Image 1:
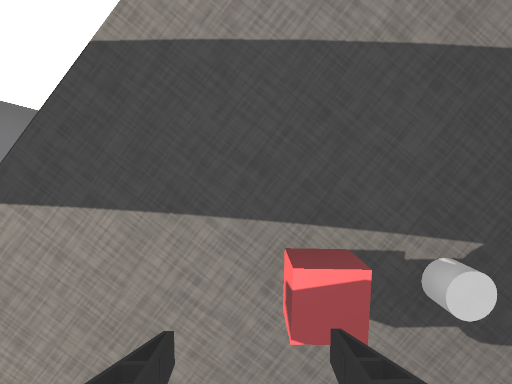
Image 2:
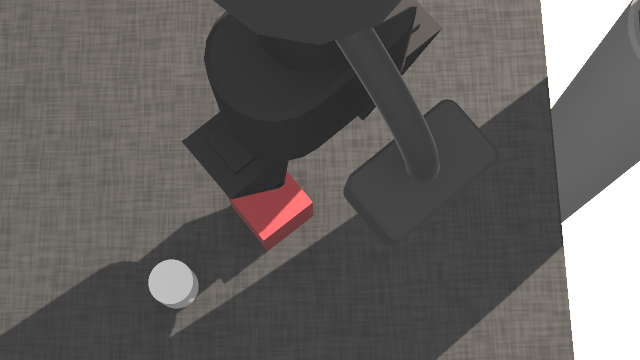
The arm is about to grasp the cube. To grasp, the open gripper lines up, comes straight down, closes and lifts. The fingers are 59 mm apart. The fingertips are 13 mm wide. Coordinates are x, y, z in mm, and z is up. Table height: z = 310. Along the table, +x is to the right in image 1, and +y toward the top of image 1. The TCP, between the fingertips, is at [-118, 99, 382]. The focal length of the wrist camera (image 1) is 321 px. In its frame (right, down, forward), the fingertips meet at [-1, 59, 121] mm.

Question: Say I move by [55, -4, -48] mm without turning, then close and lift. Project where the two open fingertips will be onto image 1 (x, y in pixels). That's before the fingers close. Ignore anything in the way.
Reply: [300, 303] and [411, 302]

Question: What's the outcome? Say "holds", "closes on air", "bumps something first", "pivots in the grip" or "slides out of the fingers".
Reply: bumps something first
